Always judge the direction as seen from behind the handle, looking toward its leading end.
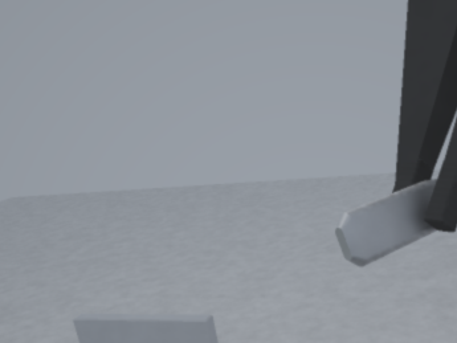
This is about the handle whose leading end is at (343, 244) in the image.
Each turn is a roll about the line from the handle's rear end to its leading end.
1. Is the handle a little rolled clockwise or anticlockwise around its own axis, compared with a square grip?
clockwise
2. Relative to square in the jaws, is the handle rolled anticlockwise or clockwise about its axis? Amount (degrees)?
clockwise, 19 degrees
